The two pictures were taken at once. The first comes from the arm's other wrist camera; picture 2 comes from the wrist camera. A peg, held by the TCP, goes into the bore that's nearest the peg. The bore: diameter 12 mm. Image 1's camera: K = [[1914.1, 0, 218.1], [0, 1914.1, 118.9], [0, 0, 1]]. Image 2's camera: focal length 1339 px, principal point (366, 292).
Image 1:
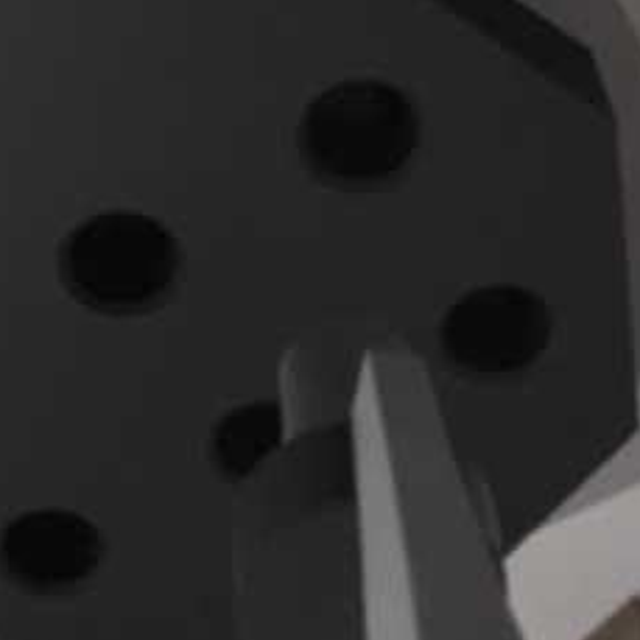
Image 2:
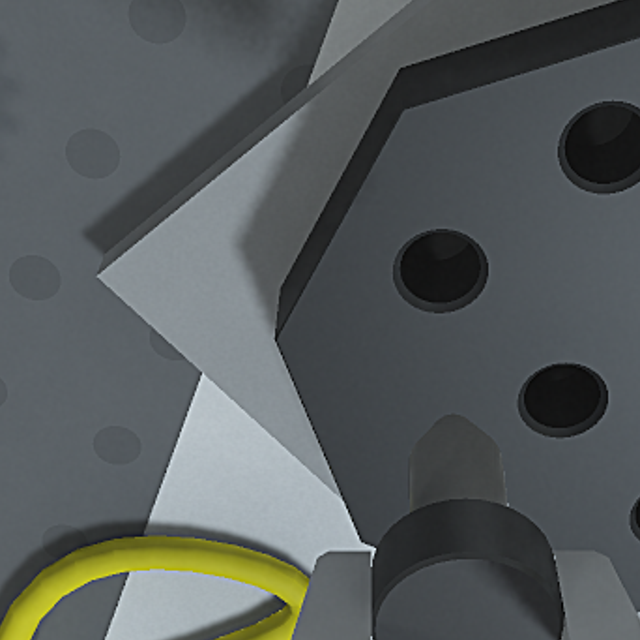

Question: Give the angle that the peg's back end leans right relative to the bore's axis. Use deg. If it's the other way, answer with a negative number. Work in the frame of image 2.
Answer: -1
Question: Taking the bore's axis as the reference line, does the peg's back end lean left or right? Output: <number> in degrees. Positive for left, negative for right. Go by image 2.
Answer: 1
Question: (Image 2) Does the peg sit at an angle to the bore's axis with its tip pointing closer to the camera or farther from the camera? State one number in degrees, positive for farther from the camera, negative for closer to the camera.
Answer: 0
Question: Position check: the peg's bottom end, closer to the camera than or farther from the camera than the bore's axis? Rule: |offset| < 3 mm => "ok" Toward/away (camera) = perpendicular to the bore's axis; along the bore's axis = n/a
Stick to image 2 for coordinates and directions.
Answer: farther
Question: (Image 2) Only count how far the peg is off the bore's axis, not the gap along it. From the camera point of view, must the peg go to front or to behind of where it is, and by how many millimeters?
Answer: To front, 4.1 mm
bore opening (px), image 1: (363, 137)
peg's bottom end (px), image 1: (342, 325)
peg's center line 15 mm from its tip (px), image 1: (353, 430)
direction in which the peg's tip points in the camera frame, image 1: [0.00, -0.49, 0.87]
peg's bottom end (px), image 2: (453, 430)
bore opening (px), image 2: (440, 271)
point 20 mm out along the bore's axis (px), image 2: (447, 344)
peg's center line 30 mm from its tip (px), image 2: (464, 593)
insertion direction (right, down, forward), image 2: [0.00, -0.50, 0.87]
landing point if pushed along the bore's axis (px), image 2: (440, 296)
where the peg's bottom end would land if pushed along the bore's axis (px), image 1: (324, 132)
